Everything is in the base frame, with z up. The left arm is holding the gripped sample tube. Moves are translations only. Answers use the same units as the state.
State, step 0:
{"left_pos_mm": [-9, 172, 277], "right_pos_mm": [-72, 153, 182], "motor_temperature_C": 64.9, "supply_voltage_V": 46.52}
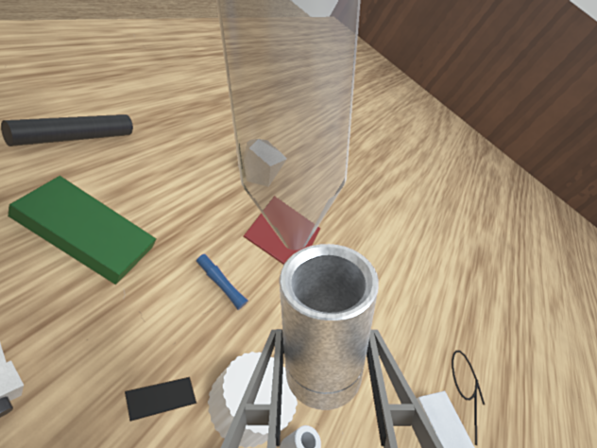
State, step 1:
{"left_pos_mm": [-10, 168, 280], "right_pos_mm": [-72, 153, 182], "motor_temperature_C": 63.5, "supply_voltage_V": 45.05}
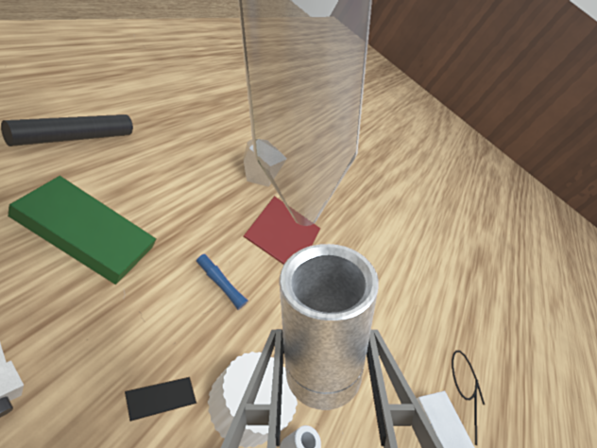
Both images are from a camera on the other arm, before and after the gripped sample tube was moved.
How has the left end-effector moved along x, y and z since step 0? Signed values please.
[-1, -4, 3]
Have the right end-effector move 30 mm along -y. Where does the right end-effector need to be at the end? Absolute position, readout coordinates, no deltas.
[-72, 123, 182]
